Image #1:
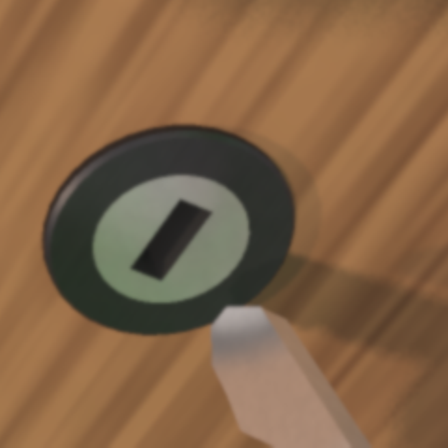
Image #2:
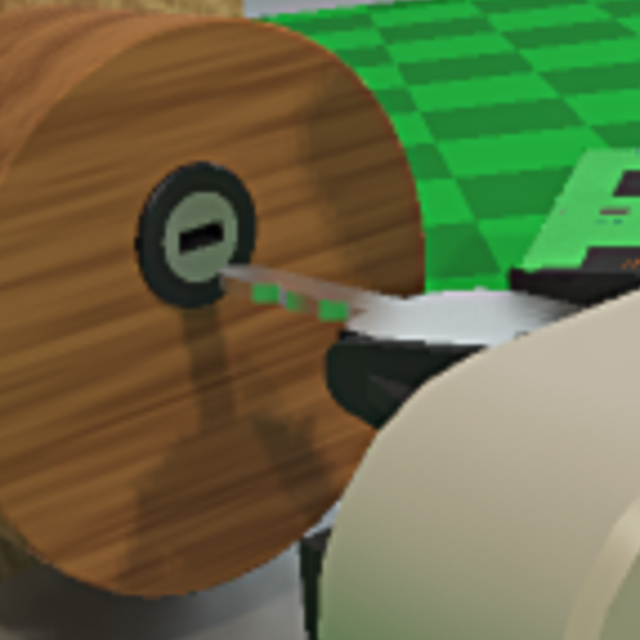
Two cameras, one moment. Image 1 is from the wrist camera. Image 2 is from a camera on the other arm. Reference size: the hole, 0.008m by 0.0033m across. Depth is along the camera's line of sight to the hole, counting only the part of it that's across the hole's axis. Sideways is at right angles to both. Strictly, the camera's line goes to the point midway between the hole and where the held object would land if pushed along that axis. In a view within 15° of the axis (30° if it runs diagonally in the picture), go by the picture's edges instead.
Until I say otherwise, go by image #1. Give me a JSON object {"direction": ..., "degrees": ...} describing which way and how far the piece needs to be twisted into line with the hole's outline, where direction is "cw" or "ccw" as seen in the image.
{"direction": "ccw", "degrees": 3}
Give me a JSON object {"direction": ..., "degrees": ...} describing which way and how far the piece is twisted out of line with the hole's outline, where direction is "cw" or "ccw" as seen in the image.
{"direction": "cw", "degrees": 3}
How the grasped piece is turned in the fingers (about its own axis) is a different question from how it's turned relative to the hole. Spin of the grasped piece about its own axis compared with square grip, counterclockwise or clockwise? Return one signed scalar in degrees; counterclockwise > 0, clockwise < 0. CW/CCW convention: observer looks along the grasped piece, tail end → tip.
-3
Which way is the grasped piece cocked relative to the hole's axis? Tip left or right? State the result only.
Left
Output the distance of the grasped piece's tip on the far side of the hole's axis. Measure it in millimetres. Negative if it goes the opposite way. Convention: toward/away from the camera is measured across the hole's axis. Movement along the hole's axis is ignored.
4.3
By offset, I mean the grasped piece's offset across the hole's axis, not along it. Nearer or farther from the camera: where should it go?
nearer
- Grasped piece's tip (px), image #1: [231, 322]
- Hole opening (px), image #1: [170, 240]
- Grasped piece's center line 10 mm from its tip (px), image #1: [282, 408]
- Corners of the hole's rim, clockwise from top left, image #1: [179, 198], [213, 211], [161, 281], [129, 268]
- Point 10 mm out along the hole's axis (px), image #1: [210, 317]
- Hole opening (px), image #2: [201, 237]
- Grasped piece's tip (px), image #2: [224, 275]
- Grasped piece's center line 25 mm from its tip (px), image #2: [348, 306]
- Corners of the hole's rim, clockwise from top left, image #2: [177, 232], [221, 219], [223, 241], [180, 254]
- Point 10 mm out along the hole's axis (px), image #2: [243, 247]
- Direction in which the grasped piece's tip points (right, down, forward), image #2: [-0.58, -0.24, 0.78]
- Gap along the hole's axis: 6.9 mm
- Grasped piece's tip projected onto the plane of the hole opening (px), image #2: [196, 267]
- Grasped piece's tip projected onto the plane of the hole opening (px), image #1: [203, 270]
